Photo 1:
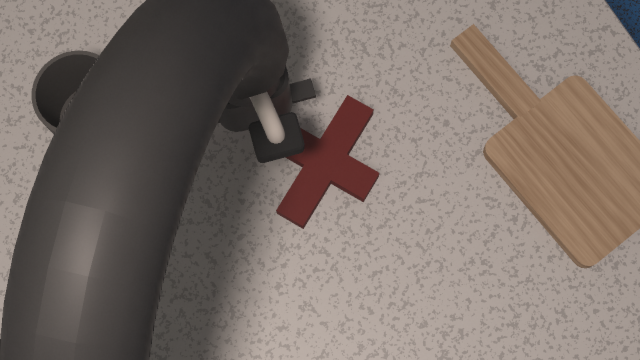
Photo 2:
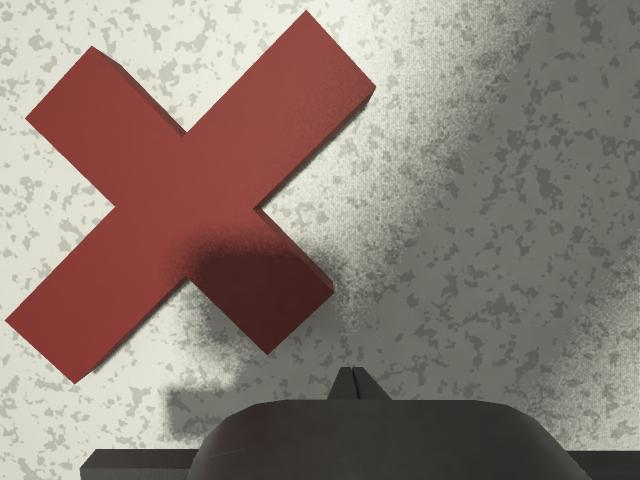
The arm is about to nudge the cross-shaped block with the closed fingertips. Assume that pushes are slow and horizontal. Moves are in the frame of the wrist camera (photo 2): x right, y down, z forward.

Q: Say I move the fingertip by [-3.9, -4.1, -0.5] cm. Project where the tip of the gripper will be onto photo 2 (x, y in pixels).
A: [223, 243]

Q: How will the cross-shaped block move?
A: It slides along with almost no turn.
